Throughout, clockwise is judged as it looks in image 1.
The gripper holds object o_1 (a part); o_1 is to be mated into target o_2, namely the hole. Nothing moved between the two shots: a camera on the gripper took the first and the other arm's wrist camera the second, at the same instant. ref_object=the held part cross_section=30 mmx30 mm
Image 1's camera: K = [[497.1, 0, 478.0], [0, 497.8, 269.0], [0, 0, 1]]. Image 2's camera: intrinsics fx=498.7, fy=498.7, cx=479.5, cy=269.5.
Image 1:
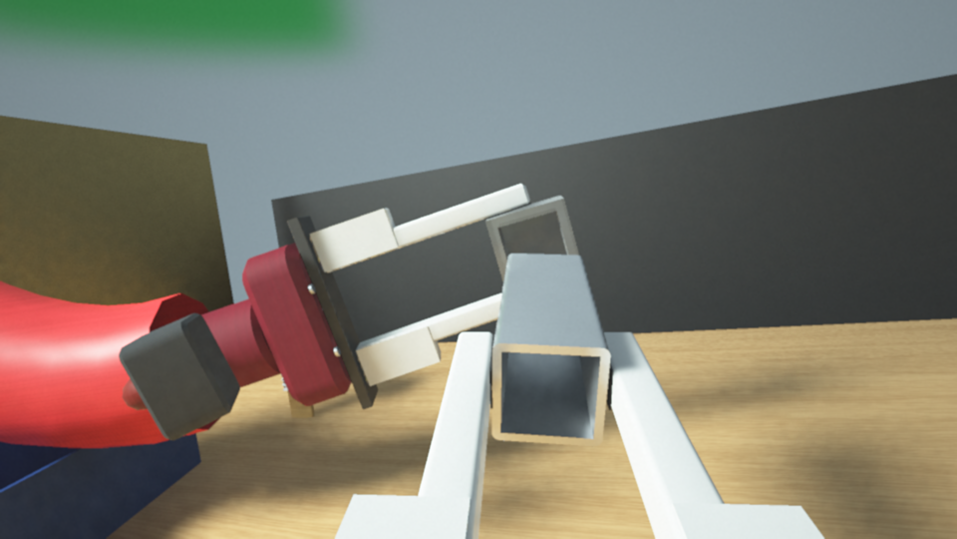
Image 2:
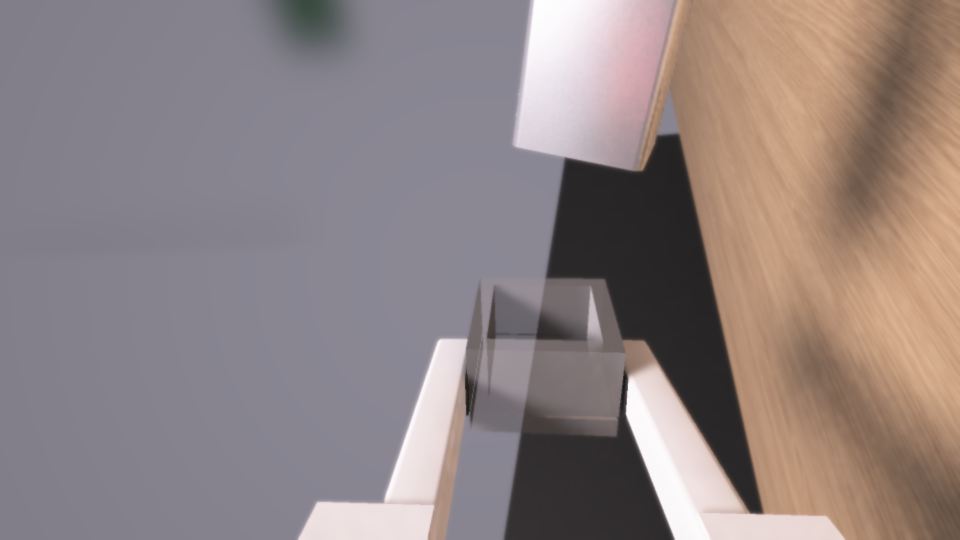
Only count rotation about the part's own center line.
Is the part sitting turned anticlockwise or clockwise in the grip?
Clockwise
